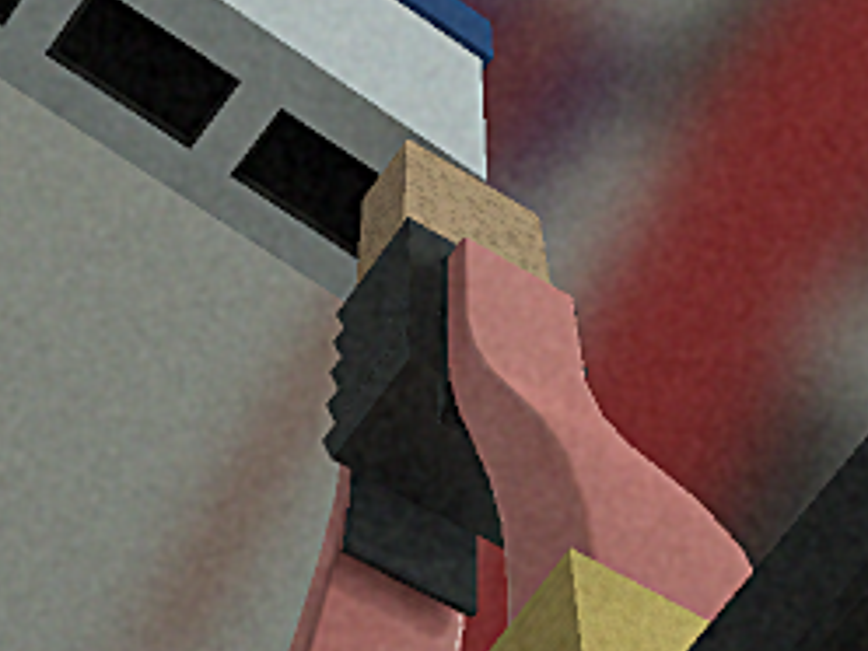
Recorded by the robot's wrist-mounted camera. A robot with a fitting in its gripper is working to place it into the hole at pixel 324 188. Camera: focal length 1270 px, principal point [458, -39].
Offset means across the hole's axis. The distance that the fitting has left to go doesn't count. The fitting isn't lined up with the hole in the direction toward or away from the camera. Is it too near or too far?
Too near
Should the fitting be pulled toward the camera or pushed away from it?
pushed
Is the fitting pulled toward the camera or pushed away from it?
pulled
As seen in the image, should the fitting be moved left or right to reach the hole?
Left
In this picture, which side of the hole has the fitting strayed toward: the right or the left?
It has strayed toward the right.
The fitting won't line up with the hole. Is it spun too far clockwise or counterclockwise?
It's spun 2.9° too far counterclockwise.
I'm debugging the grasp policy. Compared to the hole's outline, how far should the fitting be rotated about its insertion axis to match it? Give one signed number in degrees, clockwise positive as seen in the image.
2.9°
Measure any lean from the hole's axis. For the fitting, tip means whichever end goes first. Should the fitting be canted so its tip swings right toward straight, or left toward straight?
Right
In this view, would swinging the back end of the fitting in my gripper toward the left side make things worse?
No
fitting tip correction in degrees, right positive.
1.9
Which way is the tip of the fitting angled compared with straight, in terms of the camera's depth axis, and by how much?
Toward the camera, 2.1°
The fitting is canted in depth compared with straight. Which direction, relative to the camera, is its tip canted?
Toward the camera
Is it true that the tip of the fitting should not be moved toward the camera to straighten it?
Yes
